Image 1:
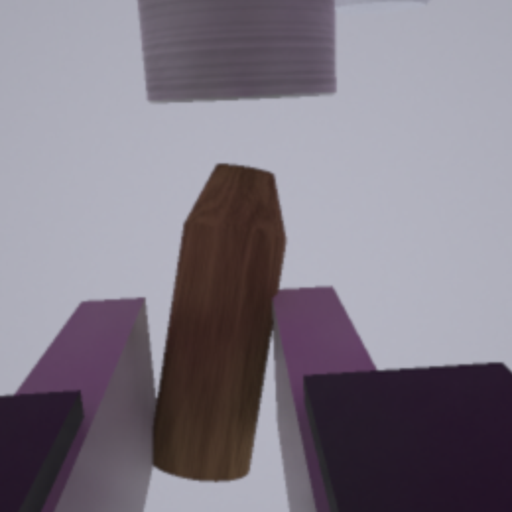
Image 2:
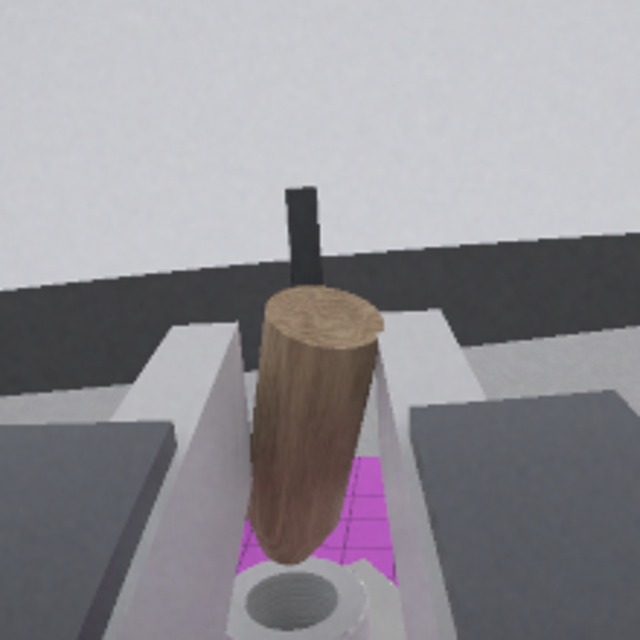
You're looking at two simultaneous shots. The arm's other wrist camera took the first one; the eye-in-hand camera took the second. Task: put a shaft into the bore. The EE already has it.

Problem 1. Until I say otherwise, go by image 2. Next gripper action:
Tilt the shaft's rear end 11° left and 15° away from the camera, pivoting on its leading end. Move the shaft 2.3 mm toward the camera. Then push it straight in.
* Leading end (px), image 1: (245, 170)
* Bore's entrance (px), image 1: (242, 99)
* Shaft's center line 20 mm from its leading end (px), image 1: (225, 299)
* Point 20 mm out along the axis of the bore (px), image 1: (249, 235)
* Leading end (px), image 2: (286, 545)
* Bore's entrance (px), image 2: (291, 599)
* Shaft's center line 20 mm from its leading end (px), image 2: (300, 460)
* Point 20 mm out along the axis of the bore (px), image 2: (279, 505)
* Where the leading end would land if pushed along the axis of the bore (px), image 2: (292, 591)
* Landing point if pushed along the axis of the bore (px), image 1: (241, 99)
